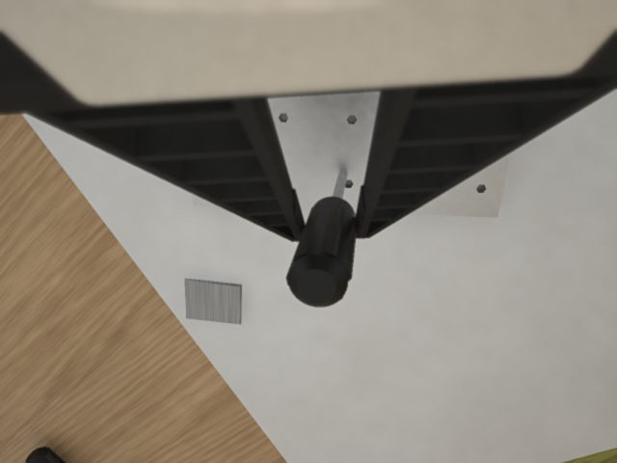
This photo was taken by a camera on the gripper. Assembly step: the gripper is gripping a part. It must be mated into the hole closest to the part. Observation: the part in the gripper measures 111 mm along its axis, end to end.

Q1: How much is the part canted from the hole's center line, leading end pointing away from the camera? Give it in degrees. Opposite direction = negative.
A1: +1
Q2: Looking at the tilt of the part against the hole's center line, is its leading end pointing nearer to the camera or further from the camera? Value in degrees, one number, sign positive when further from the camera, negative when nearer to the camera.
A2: +1
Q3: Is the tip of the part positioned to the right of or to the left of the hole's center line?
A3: Left
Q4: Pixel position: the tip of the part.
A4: [343, 172]
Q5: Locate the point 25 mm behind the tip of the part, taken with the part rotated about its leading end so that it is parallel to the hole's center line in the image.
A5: [342, 189]
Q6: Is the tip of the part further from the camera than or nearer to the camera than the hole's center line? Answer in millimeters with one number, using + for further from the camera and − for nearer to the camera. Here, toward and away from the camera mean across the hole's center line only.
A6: -6.4
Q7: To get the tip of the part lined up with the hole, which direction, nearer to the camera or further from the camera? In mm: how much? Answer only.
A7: Further, 6.4 mm
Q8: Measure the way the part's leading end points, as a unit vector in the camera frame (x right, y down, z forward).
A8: [0.13, -0.39, 0.91]
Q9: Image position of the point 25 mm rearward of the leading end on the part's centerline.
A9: [339, 188]
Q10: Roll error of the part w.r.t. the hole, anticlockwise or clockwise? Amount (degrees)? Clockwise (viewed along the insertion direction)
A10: Unclear from this view: somewhere between 15 deg clockwise and 13 deg anticlockwise. I'd look again from closer, or from another side.
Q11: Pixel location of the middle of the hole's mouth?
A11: [348, 184]
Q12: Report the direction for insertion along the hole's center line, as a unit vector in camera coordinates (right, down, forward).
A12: [0.08, -0.41, 0.91]
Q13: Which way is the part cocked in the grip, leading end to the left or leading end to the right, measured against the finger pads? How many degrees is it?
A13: Right, 6 deg
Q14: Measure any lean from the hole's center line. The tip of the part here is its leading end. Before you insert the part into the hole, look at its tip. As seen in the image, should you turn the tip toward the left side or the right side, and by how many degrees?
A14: The left side, 3 degrees
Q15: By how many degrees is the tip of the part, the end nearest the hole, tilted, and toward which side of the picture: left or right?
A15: 3° to the right
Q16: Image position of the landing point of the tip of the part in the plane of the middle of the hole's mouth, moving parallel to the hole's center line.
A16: [343, 171]
